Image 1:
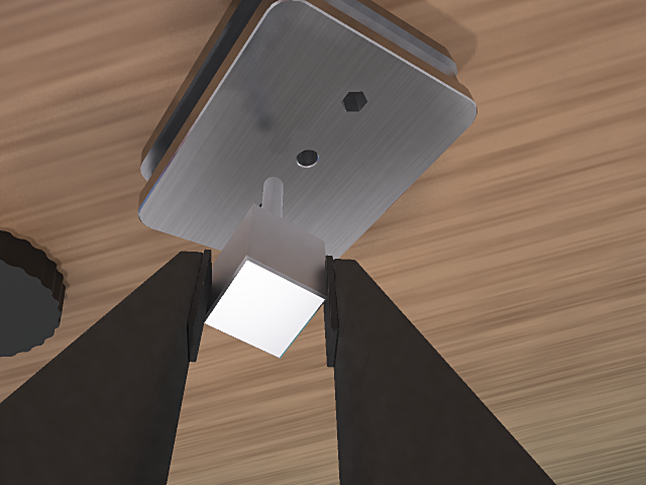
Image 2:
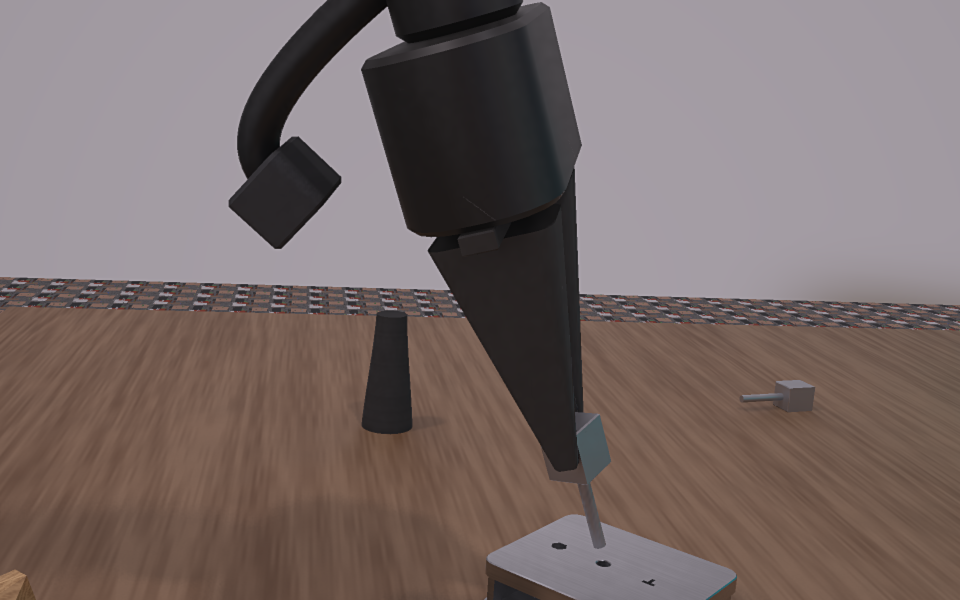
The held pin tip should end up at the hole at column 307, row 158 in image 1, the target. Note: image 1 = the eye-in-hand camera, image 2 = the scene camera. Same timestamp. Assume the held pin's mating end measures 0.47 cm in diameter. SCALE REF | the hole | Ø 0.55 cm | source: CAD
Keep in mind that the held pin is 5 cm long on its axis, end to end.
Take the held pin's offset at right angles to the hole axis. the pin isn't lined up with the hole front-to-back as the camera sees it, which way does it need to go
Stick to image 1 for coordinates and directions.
back, away from the camera

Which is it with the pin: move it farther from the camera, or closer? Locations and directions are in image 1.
Move it farther from the camera, 3.7 mm.

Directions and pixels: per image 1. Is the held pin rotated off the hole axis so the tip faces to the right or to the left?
Right

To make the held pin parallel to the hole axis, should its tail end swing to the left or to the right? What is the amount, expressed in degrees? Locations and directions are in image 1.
4.6° right

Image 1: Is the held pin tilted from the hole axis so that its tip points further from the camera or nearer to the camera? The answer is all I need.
Further

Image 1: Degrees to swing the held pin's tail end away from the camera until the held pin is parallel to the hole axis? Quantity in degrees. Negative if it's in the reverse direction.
18.4
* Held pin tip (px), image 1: [273, 185]
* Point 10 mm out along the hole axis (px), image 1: [312, 185]
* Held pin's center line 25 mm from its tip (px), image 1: [269, 237]
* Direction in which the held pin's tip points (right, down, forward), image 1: [-0.03, -0.51, 0.86]
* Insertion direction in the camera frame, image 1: [-0.15, -0.74, 0.65]
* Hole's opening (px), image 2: [603, 563]
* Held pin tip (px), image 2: [599, 545]
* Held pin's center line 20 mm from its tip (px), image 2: [587, 497]
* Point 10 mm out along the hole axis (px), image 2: [605, 538]
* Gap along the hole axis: 11.7 mm
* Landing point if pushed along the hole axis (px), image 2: [596, 574]
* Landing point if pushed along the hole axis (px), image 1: [269, 154]
